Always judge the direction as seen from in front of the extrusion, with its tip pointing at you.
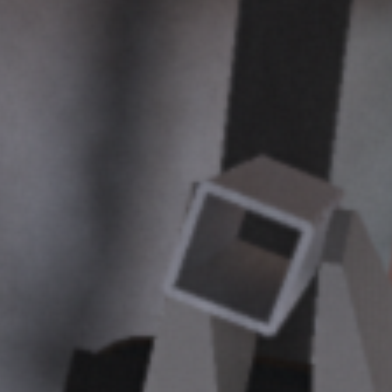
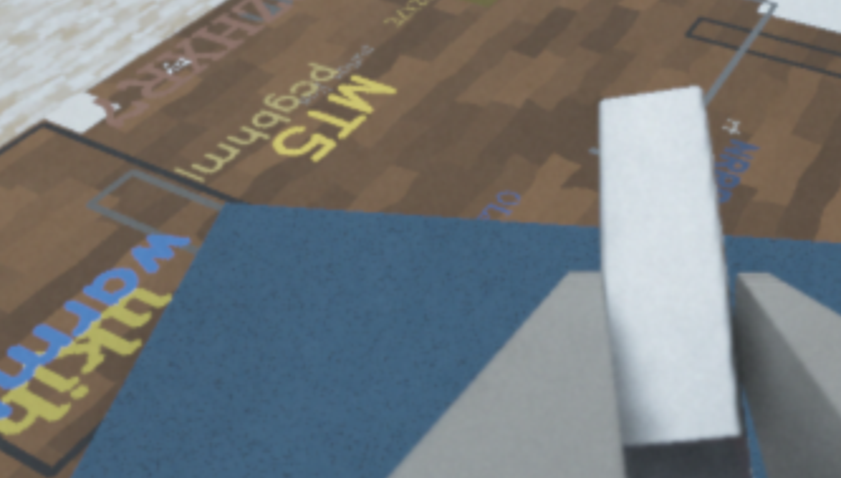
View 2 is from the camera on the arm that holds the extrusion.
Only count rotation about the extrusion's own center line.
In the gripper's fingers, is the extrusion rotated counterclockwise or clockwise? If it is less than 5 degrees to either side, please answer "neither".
Clockwise
